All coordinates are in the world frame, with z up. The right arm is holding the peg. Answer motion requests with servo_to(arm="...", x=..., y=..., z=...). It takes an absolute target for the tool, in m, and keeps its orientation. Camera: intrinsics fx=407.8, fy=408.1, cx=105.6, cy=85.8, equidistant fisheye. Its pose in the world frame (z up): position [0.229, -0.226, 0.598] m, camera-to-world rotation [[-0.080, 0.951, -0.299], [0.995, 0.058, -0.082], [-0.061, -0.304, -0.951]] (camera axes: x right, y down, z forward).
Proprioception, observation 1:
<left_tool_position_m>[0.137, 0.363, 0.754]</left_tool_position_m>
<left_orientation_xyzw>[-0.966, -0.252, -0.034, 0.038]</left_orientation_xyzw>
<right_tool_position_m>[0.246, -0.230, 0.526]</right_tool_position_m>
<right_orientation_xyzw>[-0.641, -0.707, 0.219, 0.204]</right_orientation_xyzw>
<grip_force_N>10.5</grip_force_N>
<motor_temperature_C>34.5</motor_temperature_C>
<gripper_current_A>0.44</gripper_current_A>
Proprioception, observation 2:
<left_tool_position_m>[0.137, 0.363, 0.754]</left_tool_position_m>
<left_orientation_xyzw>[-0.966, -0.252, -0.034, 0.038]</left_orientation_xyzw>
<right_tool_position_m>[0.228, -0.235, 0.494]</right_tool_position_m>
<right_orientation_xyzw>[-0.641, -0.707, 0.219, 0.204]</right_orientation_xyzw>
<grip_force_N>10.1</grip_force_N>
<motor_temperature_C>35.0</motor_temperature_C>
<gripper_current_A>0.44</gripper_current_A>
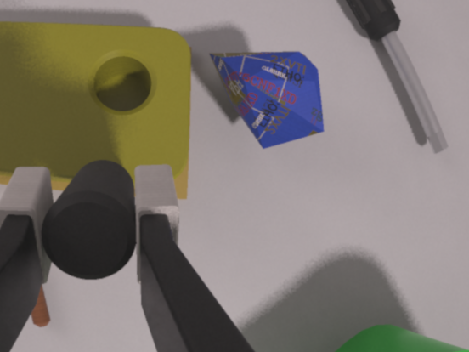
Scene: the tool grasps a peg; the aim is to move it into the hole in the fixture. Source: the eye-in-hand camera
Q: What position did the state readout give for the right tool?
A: [0.228, -0.235, 0.494]
